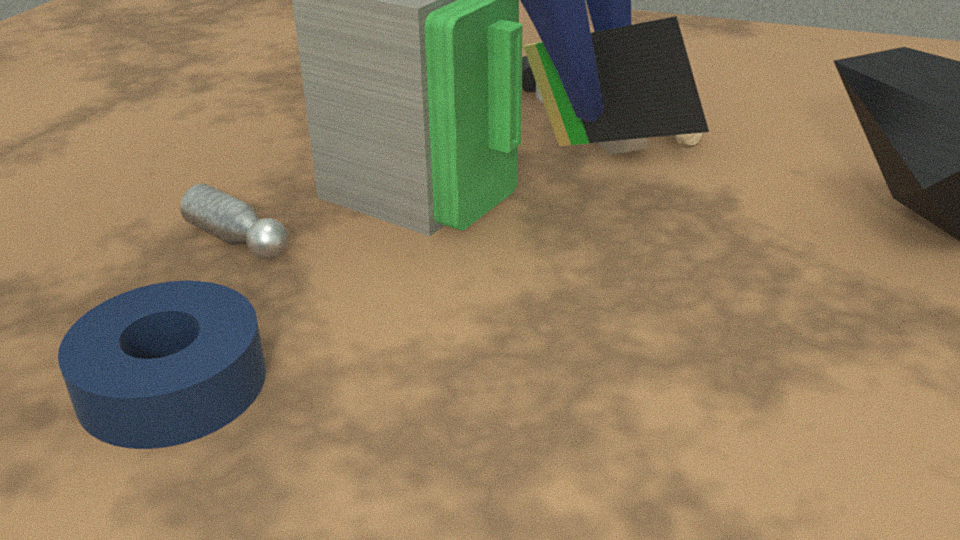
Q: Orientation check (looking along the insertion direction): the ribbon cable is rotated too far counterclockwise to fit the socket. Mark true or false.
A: True
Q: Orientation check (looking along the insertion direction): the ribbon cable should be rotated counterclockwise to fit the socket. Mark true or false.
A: False
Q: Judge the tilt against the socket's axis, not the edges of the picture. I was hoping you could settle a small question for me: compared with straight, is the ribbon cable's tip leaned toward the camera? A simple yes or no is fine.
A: No
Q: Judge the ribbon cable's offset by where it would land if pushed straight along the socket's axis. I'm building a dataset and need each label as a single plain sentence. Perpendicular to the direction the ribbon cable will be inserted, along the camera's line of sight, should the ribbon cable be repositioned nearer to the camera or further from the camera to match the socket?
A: It should be repositioned nearer to the camera.
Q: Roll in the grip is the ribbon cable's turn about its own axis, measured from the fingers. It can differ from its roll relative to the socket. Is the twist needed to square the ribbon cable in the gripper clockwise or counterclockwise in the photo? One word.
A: counterclockwise
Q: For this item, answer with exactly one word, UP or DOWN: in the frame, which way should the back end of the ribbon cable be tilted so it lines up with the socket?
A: DOWN
